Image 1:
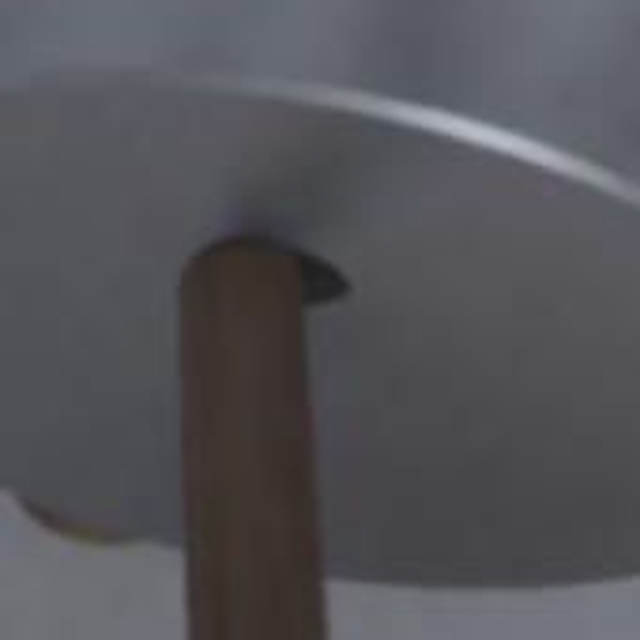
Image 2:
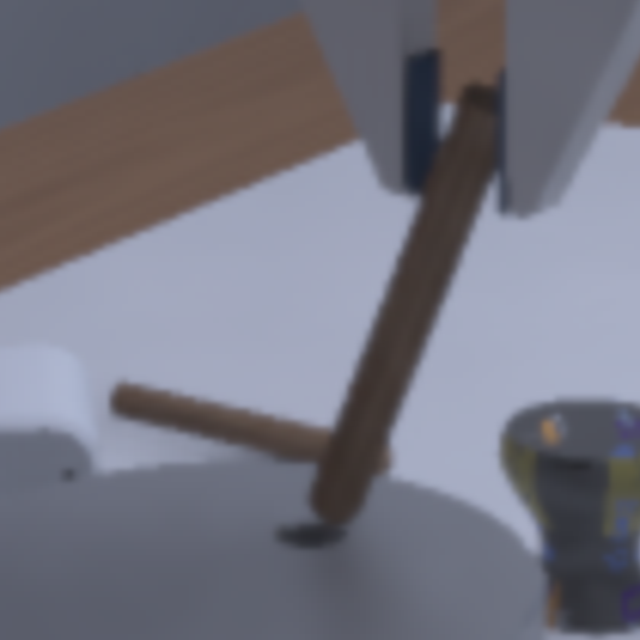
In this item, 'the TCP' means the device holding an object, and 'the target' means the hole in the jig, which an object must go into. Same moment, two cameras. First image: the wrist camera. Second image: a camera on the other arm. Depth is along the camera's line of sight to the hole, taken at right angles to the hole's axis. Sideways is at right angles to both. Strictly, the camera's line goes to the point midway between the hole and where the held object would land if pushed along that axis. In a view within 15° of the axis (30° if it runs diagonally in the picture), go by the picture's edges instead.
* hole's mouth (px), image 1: [279, 278]
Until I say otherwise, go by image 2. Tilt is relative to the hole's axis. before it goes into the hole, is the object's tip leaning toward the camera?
no
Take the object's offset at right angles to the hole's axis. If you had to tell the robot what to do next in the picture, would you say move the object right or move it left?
I'd say move it left.
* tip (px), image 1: [239, 248]
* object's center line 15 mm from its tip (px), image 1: [248, 426]
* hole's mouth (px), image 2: [309, 534]
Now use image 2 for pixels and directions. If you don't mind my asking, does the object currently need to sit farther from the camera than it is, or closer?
closer
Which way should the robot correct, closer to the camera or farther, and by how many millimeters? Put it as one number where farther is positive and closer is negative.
-4 mm
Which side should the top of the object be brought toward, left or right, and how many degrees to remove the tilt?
Left, 18°
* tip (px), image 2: [328, 518]
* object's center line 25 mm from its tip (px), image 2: [395, 346]
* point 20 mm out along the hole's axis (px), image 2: [308, 368]
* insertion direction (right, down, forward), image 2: [0.02, 0.96, 0.29]
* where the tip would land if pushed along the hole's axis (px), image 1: [241, 243]
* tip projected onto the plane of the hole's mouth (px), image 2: [328, 522]
